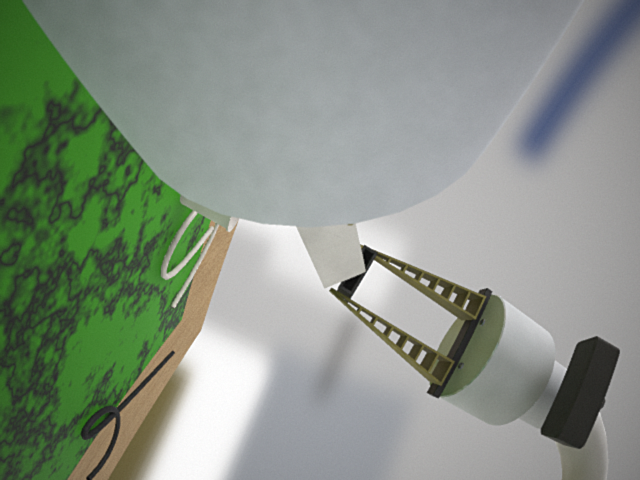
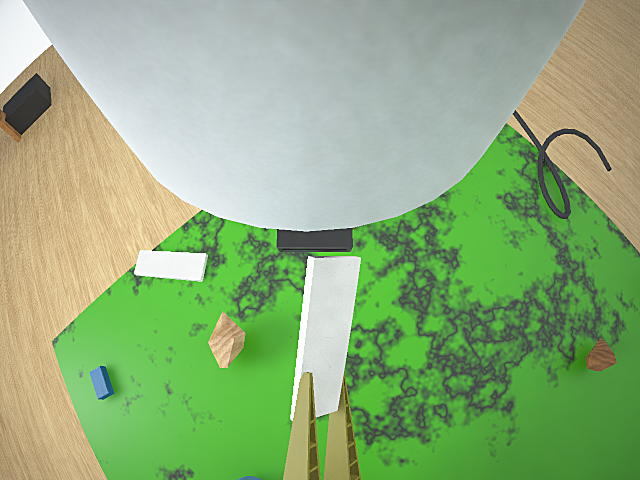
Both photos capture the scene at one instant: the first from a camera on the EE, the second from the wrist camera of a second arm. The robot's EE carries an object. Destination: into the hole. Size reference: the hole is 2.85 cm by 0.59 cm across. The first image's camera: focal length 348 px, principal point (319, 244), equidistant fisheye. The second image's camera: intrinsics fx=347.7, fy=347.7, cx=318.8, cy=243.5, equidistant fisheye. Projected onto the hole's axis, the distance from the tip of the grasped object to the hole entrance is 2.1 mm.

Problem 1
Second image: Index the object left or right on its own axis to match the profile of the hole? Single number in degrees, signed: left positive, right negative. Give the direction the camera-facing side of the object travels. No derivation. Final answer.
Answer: 37.2
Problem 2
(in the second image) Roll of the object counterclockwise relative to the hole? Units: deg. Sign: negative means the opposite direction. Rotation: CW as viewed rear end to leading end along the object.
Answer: -37.2
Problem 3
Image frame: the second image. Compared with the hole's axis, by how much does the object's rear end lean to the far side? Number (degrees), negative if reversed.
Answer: 18.0
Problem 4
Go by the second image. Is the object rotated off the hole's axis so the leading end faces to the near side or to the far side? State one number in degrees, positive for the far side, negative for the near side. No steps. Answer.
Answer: -18.0
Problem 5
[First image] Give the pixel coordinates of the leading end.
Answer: (343, 277)
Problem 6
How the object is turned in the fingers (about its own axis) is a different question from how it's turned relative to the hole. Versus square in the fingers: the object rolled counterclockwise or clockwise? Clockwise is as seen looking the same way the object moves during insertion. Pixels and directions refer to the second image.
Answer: counterclockwise
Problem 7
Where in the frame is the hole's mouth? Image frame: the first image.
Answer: (358, 269)
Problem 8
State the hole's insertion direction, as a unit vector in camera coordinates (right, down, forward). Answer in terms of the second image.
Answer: [0.00, -0.98, 0.19]
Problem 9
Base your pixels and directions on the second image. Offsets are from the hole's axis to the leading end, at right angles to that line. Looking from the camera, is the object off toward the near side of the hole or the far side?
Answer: Far side
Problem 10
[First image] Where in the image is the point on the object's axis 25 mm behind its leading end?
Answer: (337, 256)
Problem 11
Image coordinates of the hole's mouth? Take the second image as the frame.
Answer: (314, 250)
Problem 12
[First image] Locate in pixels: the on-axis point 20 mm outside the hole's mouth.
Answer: (361, 261)
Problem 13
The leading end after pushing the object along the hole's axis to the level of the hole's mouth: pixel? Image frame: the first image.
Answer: (343, 277)
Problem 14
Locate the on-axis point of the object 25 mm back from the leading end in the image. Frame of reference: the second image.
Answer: (329, 308)
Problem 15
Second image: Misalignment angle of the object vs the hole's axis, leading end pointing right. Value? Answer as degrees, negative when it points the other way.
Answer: 7.0
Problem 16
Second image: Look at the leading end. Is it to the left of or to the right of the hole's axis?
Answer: right
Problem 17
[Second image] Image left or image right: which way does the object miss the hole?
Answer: Image right
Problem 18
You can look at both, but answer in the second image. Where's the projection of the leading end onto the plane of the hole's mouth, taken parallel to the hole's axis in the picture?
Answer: (335, 252)
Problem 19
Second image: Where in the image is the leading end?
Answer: (335, 256)
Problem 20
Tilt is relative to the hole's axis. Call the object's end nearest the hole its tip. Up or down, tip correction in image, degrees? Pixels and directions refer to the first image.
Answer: Up 15.3°
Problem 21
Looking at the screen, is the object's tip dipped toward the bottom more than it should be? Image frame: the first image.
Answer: Yes
